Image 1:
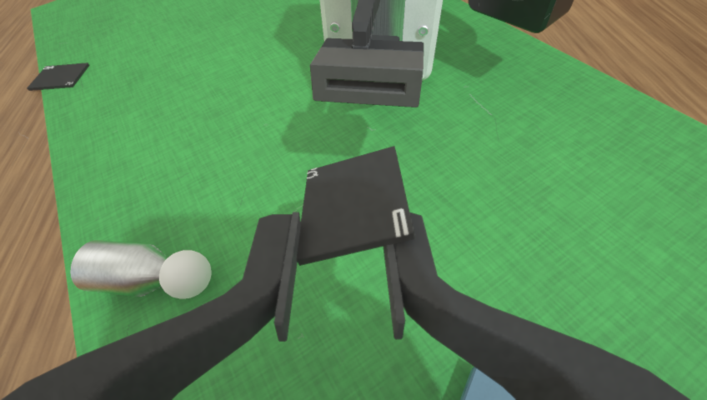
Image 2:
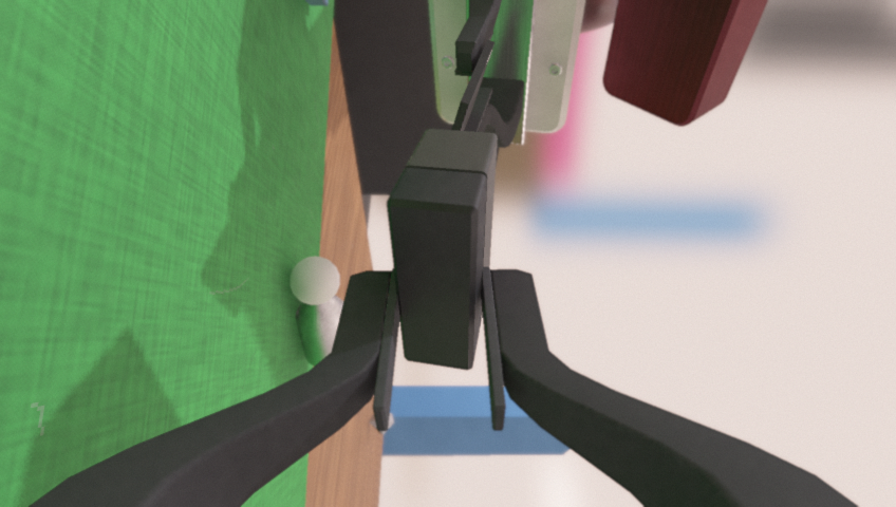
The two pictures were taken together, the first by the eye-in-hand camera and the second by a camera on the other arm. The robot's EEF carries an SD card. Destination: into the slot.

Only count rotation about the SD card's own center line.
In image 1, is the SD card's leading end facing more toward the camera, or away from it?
Away
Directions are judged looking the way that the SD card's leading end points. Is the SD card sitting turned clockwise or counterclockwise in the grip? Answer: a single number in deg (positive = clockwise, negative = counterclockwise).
-17
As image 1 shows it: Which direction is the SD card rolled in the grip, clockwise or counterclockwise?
Counterclockwise
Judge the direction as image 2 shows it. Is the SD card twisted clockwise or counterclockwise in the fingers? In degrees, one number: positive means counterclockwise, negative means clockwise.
-17
